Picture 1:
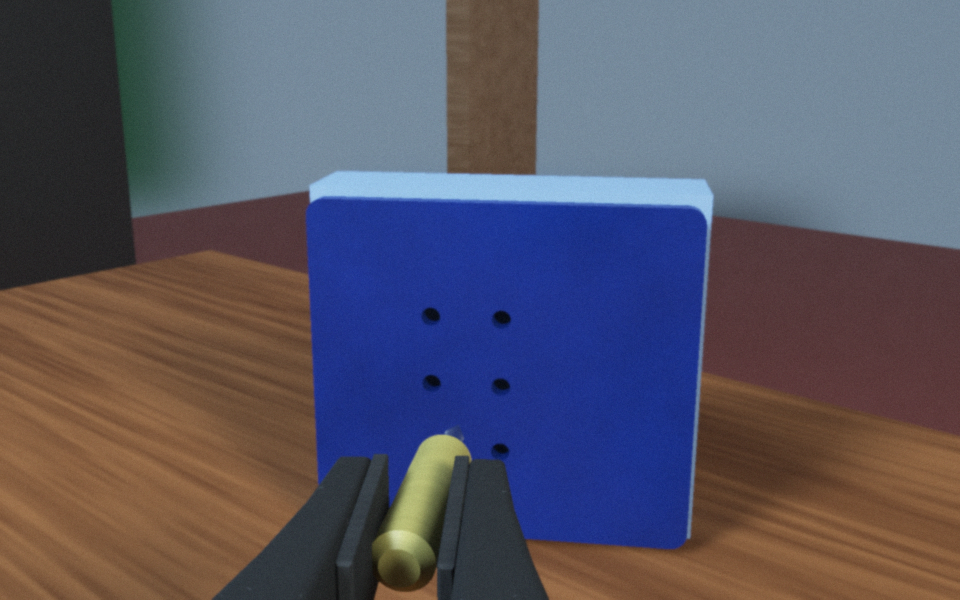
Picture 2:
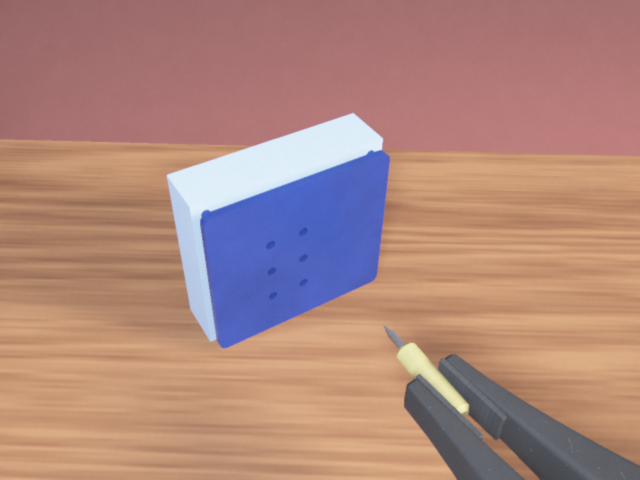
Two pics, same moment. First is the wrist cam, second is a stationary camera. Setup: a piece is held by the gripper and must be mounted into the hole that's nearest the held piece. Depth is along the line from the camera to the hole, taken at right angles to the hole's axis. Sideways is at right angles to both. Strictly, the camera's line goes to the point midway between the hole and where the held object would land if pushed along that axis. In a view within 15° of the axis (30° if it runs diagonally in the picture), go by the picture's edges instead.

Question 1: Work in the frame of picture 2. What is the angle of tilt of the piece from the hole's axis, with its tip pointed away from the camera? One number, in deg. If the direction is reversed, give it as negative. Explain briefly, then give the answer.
Tip at [384, 326]
30 mm back along its center line: [425, 373]
If it were straight, that would be at [425, 373]
The difference has a component of 0.0 px toward the camera
At about 0.95 px/mm, that's 0.0 / 0.95 = 0.0 mm
Its rear end leans asin(0.0 / 30) = 0° that way
So: 0
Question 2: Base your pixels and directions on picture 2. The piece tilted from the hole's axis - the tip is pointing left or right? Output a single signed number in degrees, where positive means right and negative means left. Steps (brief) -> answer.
Tip at [384, 326]
30 mm back along its center line: [425, 373]
If it were straight, that would be at [425, 373]
The difference has a component of 0.1 px left
At about 2.33 px/mm, that's 0.1 / 2.33 = 0.0 mm
Its rear end leans asin(0.0 / 30) = 0° that way
So: 0
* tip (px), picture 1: [458, 425]
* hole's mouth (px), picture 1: [501, 319]
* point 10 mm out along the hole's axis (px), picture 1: [496, 330]
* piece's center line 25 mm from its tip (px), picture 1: [435, 480]
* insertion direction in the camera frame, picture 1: [0.14, -0.27, 0.95]
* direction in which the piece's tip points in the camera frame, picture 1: [0.14, -0.27, 0.95]
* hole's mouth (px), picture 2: [303, 232]
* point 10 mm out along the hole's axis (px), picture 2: [313, 243]
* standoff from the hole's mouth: 72.4 mm
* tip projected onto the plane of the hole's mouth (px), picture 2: [303, 233]
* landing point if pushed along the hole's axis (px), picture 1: [501, 322]
